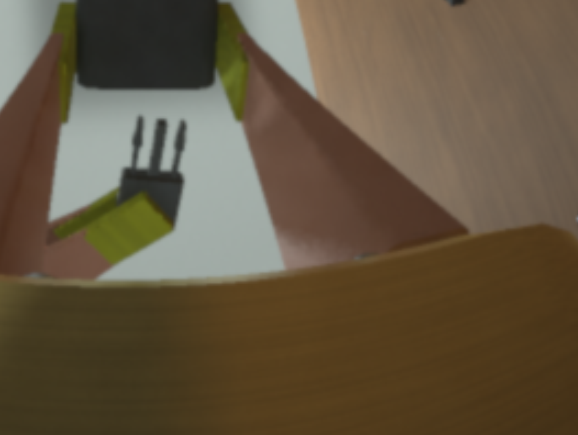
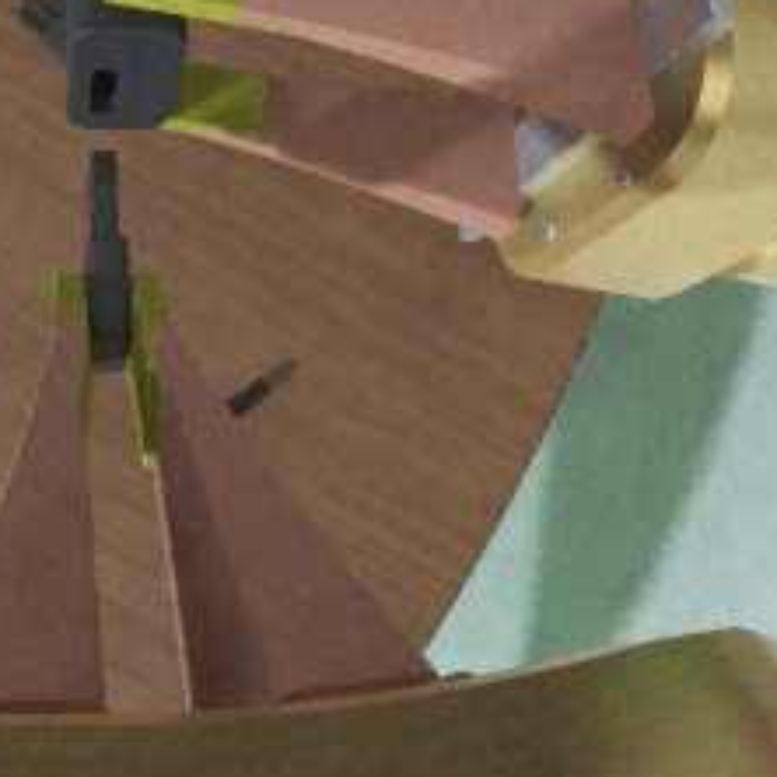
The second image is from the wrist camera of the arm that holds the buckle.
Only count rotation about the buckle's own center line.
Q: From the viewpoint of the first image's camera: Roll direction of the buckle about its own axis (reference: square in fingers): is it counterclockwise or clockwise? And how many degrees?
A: 0 deg
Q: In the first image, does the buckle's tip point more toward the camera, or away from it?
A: Toward
